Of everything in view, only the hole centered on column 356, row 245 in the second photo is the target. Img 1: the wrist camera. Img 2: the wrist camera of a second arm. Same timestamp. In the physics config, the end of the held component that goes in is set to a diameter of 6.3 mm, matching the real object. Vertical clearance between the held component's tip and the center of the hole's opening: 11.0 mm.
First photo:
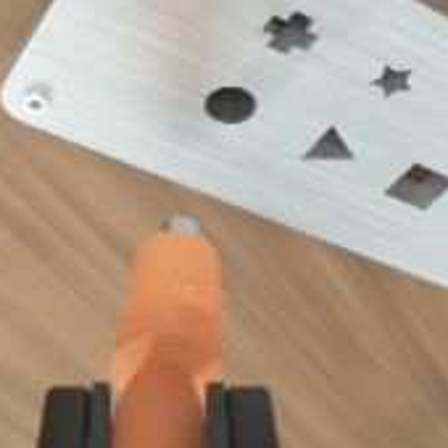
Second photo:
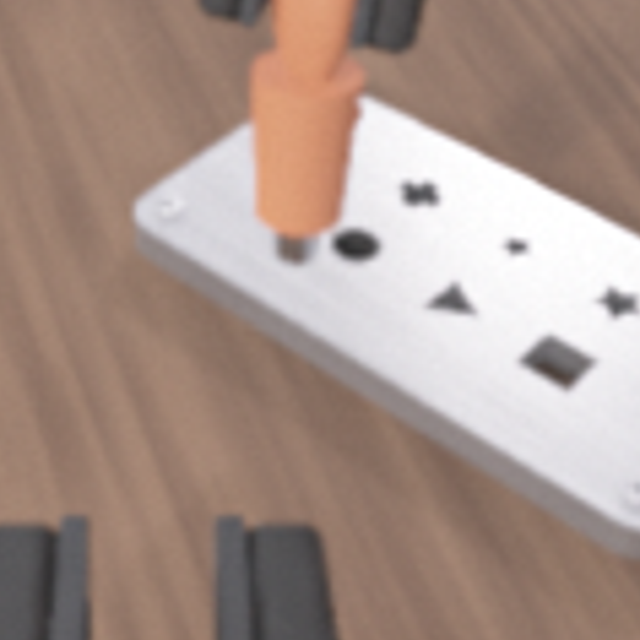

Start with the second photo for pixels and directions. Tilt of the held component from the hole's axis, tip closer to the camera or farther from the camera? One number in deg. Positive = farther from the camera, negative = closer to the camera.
-10
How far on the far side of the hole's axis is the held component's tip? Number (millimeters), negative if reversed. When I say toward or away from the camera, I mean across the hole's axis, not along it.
-15.6
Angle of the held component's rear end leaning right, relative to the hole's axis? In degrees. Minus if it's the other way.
-1
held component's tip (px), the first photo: (180, 231)
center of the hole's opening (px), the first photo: (230, 105)
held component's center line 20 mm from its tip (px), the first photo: (171, 326)
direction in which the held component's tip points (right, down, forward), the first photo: [0.08, -0.61, 0.79]
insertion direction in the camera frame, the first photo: [0.05, -0.73, 0.68]
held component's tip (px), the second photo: (295, 253)
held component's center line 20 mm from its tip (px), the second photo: (304, 128)
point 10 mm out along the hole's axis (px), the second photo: (361, 194)
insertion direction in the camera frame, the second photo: [-0.01, 0.78, 0.62]
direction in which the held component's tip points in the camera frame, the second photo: [-0.02, 0.87, 0.48]
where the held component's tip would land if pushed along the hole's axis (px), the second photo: (290, 309)
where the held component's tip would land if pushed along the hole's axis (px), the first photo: (183, 178)
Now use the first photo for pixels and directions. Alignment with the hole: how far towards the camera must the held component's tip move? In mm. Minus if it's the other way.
16.4
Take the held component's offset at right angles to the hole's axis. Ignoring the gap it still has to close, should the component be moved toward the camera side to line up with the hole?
Yes
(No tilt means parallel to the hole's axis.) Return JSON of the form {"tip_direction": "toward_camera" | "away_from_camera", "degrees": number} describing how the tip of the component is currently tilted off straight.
{"tip_direction": "away_from_camera", "degrees": 9}
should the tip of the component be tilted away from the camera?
no
